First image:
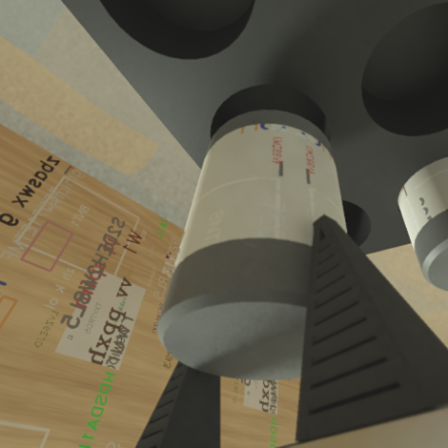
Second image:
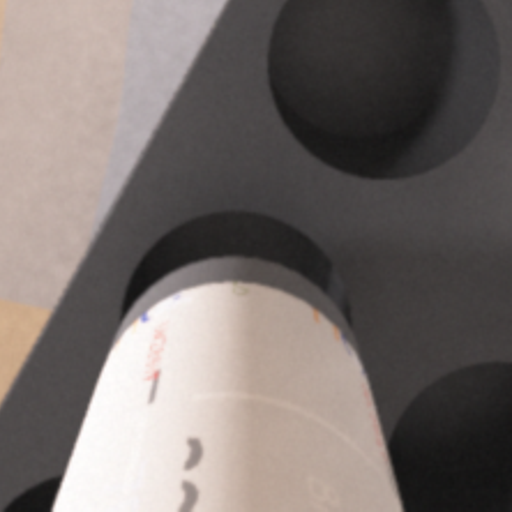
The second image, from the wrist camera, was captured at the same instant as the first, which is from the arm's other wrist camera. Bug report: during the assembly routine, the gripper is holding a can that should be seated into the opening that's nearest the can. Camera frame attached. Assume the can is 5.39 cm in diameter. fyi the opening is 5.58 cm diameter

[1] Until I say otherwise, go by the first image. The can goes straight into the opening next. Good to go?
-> Yes. It's lined up and straight, so guide it straight in.

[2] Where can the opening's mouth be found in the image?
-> [270, 140]

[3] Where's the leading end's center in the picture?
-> [270, 163]

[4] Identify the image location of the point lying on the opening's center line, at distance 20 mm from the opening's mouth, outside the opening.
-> [269, 168]

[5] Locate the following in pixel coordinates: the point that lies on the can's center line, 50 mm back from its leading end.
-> [265, 260]

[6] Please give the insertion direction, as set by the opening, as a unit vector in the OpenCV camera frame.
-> [0.00, -0.69, 0.72]

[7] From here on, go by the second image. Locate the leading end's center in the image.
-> [235, 379]

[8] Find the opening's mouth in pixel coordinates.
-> [235, 326]

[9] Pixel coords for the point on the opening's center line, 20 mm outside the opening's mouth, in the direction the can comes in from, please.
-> [232, 388]

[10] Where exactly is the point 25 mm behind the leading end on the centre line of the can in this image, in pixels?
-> [231, 485]

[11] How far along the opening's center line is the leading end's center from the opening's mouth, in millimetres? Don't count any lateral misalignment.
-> 16.7 mm

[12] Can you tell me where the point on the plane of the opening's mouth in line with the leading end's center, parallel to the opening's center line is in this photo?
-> [237, 328]

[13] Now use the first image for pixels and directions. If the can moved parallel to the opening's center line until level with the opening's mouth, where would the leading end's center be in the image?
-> [271, 140]

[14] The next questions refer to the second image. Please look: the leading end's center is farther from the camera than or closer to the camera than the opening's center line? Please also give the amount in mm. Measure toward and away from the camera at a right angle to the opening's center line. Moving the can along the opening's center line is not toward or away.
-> Farther, 0.4 mm
